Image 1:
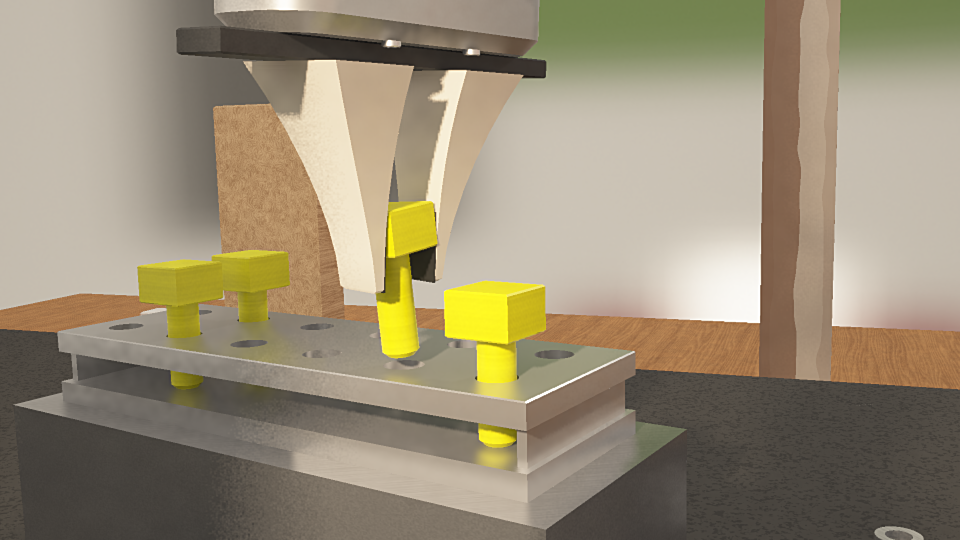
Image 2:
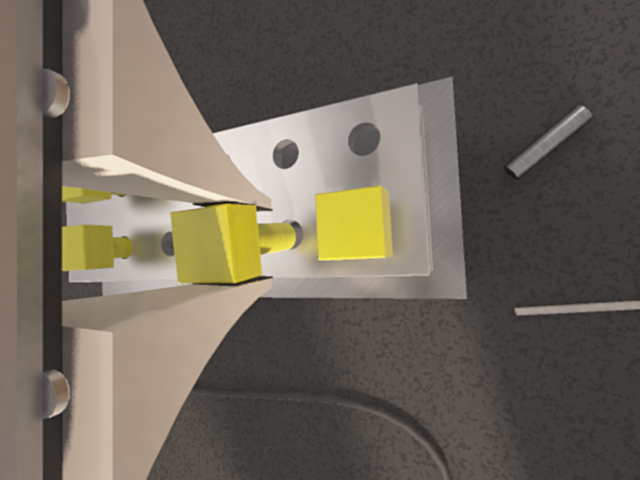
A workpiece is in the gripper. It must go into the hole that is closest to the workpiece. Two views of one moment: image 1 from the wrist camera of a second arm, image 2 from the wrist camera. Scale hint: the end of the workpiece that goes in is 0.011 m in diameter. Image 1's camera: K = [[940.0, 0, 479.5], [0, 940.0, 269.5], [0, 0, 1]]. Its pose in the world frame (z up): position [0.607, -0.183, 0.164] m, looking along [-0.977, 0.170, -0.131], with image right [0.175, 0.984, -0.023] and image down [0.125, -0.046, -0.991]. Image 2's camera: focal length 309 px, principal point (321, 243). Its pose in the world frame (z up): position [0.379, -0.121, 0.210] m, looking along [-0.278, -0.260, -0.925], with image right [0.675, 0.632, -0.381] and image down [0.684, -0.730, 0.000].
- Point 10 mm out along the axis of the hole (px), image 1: (402, 331)
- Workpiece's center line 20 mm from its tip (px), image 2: (254, 239)
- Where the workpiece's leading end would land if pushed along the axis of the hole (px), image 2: (289, 236)
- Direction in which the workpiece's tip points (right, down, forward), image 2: [0.41, -0.08, 0.91]

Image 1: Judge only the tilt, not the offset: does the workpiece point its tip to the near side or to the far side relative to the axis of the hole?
Far side
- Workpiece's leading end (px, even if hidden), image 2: (285, 236)

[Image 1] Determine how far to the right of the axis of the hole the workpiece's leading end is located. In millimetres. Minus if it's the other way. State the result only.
-1

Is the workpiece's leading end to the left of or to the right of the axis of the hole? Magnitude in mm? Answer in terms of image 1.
1 mm left
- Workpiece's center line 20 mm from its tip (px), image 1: (393, 288)
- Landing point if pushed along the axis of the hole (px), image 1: (401, 365)
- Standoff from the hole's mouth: 3 mm
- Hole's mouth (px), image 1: (403, 364)
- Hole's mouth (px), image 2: (289, 234)
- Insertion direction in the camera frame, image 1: [0.02, 0.99, 0.13]

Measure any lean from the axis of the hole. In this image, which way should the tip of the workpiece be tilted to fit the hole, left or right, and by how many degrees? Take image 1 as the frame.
Left, 4 degrees
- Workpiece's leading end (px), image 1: (401, 354)
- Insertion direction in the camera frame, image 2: [0.38, 0.00, 0.92]
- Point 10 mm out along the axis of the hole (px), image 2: (276, 233)
